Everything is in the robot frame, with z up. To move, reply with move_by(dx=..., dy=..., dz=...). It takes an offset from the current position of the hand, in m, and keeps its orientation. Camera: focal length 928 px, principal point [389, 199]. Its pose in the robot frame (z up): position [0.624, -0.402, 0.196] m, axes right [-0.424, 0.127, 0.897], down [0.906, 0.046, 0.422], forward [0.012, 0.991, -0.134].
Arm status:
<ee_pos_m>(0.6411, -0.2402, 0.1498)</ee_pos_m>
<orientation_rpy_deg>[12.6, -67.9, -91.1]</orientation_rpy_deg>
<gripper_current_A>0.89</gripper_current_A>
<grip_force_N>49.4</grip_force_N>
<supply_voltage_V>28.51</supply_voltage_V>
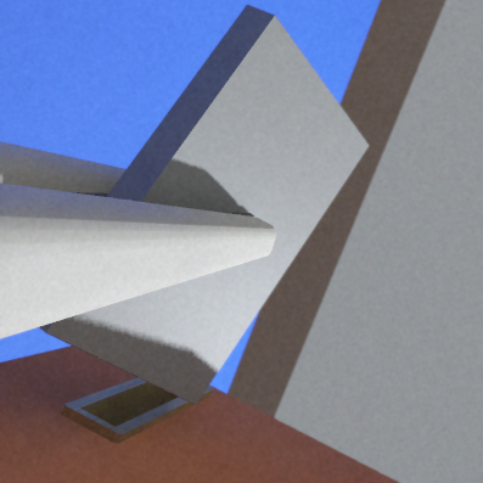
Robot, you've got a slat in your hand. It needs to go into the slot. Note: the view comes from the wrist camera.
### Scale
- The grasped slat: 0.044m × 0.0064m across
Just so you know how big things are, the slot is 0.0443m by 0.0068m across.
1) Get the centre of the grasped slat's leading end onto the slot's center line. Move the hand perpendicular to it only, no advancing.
move_by(dx=0.0000, dy=0.0172, dz=0.0024)
